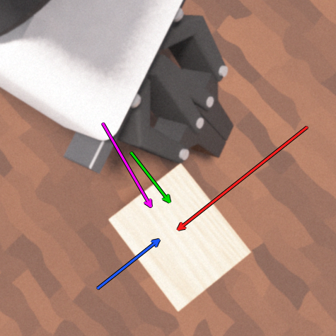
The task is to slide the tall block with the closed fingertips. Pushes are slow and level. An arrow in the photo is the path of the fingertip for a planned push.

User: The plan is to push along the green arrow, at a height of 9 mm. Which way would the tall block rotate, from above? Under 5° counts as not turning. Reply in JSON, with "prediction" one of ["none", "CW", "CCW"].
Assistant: {"prediction": "CW"}
